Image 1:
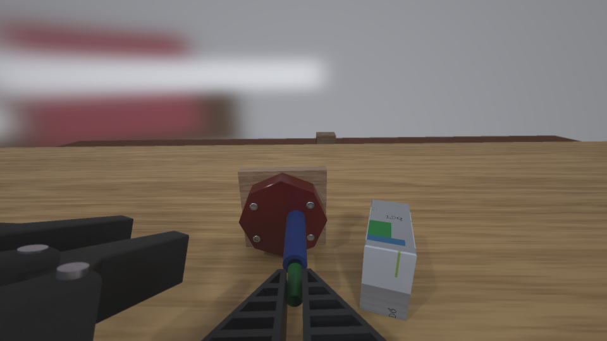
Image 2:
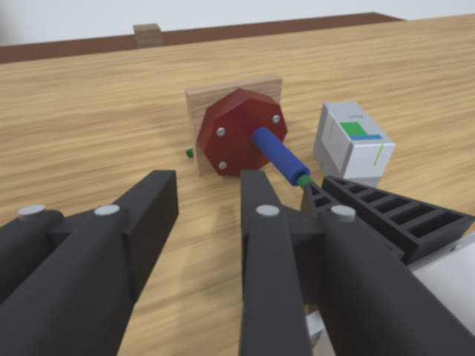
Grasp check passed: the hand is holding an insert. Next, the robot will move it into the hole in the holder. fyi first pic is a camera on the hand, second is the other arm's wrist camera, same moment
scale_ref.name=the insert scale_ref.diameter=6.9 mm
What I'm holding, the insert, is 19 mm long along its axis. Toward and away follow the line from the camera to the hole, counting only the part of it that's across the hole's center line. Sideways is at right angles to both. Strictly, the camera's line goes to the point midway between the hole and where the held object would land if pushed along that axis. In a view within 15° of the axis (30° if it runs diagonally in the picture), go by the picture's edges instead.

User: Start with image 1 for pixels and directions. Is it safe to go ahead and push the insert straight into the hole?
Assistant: Yes. It's lined up and straight, so slide it straight in.
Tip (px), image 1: (294, 268)
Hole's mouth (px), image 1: (295, 265)
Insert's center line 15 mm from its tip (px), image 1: (294, 293)
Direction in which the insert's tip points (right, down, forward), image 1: [-0.02, -0.34, 0.94]
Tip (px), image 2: (303, 180)
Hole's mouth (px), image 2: (300, 177)
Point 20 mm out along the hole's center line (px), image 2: (324, 202)
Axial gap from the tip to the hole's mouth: 2.5 mm
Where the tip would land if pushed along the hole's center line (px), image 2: (300, 177)
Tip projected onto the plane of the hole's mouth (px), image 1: (295, 264)
